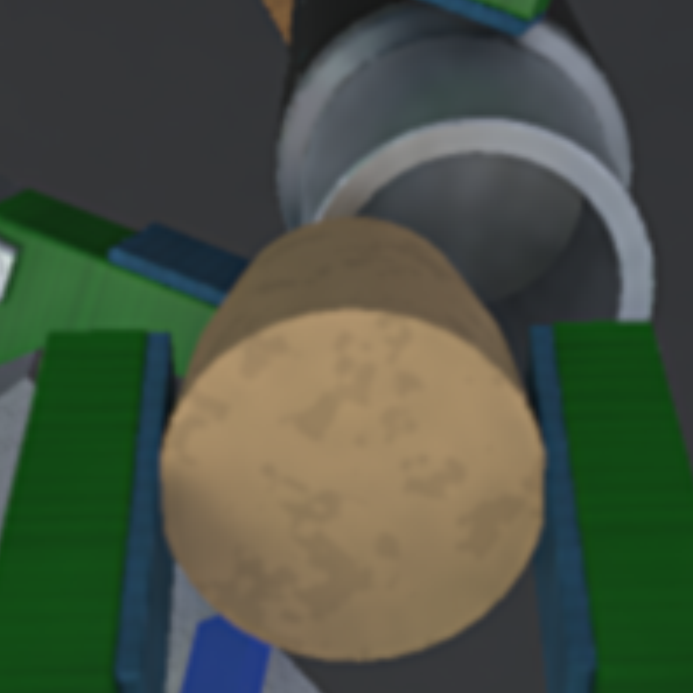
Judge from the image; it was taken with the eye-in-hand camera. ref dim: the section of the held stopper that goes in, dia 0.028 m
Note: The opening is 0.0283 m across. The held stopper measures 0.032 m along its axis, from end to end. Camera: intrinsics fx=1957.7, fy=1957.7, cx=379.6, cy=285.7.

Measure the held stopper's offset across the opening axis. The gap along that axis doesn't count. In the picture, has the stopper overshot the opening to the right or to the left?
It has overshot to the left.
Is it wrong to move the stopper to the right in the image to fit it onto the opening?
No
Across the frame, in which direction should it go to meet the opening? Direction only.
right
